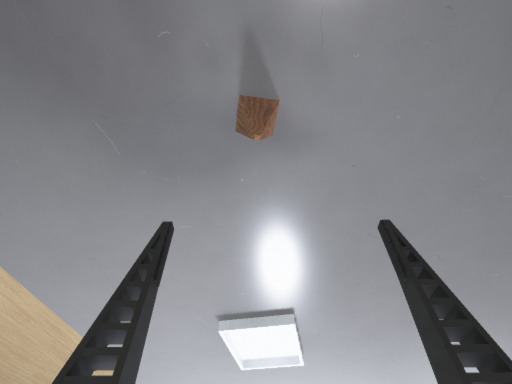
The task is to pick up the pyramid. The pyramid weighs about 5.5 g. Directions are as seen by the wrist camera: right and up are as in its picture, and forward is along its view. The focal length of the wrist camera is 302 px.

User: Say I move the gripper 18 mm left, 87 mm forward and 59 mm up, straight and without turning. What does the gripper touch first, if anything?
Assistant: The table

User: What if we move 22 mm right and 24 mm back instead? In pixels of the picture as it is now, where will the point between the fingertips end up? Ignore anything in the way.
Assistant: (332, 230)

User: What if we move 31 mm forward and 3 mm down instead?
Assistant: (272, 224)
